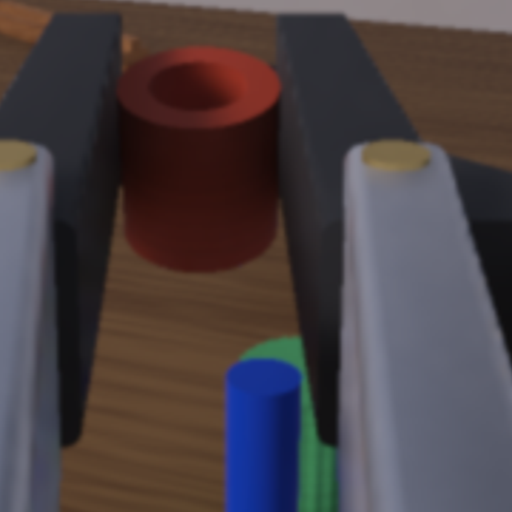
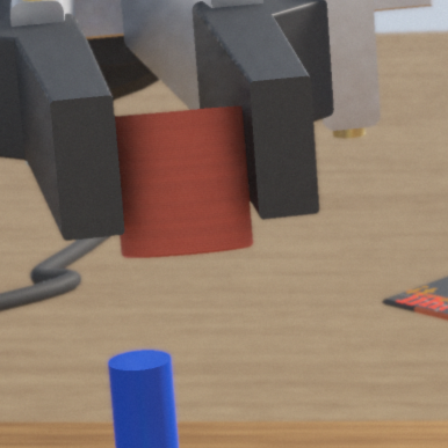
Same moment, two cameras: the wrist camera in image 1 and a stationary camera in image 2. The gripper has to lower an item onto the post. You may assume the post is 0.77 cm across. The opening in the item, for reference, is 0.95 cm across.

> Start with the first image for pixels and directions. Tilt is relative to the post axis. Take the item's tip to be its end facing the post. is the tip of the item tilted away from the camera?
yes
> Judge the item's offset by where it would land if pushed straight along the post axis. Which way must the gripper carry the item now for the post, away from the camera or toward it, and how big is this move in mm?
Toward the camera, 4.4 mm.
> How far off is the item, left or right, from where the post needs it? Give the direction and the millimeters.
6.5 mm left
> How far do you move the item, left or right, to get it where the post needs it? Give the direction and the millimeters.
6.5 mm right
